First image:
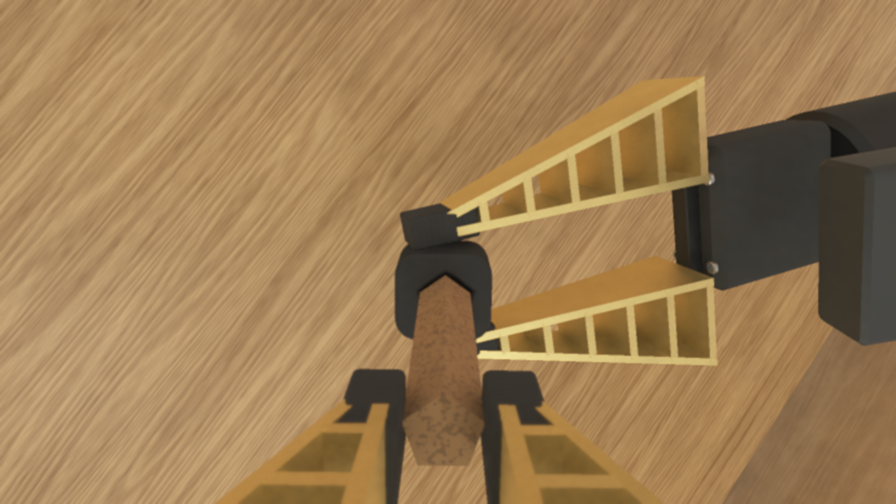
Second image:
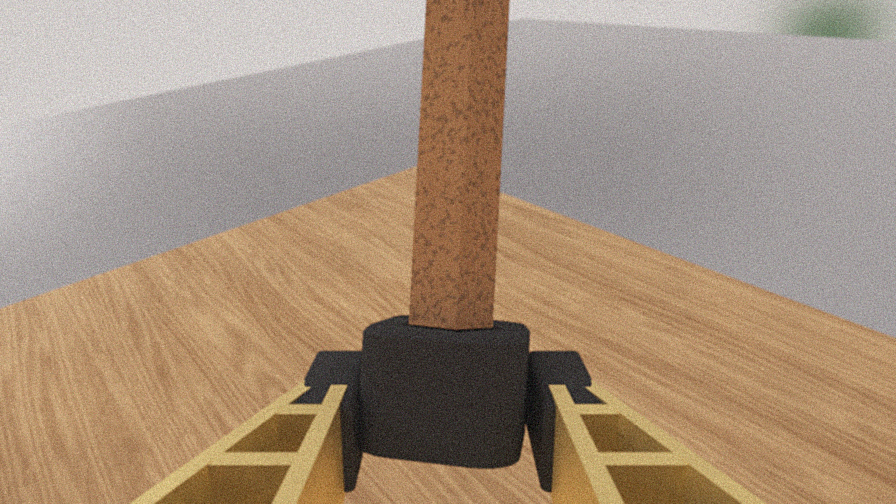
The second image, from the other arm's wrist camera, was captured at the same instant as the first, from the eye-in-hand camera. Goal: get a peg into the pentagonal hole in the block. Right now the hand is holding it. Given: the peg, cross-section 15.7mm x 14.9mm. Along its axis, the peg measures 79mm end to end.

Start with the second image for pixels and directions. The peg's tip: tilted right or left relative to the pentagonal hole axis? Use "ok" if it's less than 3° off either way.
ok
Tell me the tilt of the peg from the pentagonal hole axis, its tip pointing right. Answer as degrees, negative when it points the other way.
0
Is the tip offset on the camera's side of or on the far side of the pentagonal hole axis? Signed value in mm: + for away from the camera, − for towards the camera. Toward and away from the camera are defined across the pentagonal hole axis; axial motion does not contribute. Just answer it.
0.4
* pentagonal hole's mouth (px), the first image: (446, 299)
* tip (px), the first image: (444, 300)
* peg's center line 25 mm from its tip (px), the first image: (444, 329)
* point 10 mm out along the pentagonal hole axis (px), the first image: (445, 309)
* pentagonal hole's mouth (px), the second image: (450, 325)
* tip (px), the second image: (449, 323)
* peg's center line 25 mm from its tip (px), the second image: (456, 191)
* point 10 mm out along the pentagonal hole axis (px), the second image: (453, 271)
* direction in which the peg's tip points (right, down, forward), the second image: [-0.05, 1.00, -0.01]
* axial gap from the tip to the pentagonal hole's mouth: 0.1 mm
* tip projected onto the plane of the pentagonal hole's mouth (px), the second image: (449, 324)
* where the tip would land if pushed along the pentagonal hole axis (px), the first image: (444, 300)
